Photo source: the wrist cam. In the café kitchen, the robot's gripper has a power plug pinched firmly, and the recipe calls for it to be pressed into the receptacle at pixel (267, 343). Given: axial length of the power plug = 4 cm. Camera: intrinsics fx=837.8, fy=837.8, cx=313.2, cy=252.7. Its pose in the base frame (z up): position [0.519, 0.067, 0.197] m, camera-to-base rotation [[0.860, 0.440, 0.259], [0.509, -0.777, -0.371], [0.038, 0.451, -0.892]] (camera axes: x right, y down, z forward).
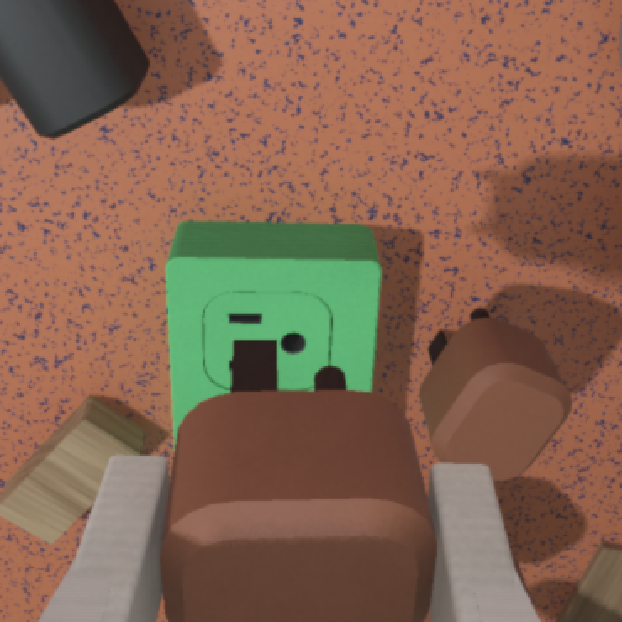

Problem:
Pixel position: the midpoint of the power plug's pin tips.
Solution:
[290, 377]
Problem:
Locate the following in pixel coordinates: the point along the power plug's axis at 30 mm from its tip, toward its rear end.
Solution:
[297, 532]
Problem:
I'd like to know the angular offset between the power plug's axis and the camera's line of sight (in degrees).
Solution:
37°
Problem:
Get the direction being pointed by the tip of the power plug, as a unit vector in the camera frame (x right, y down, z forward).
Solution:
[-0.05, -0.48, 0.88]
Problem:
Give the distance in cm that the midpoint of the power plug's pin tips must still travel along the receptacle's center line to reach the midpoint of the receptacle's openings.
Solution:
5.9 cm
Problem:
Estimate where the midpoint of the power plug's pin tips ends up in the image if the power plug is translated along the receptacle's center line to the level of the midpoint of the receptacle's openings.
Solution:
[286, 215]
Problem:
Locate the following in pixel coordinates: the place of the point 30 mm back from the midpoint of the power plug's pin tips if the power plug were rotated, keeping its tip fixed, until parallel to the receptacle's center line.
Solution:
[293, 526]
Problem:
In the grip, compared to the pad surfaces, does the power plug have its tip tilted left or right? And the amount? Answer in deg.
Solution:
left, 4°
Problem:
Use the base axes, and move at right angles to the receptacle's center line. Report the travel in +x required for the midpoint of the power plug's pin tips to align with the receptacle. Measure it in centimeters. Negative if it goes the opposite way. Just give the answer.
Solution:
1.2
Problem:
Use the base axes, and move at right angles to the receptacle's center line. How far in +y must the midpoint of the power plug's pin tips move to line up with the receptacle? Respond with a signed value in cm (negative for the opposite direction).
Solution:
-3.0
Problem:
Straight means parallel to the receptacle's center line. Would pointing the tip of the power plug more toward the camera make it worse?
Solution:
Yes
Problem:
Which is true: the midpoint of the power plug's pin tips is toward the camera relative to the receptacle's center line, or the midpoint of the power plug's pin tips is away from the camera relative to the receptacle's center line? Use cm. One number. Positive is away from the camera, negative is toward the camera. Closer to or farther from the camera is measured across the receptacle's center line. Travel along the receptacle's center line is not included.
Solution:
-3.2
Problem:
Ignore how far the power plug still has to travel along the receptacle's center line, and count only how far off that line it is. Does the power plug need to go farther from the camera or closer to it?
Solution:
Farther from the camera, by 32 mm.
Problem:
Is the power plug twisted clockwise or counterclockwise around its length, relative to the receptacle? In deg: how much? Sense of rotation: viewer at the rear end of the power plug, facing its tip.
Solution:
counterclockwise, 1°
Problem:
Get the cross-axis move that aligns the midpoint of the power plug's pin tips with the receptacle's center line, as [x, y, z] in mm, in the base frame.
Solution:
[12.0, -29.8, 0.0]
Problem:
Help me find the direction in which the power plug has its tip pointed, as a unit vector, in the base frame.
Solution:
[-0.03, 0.02, -1.00]
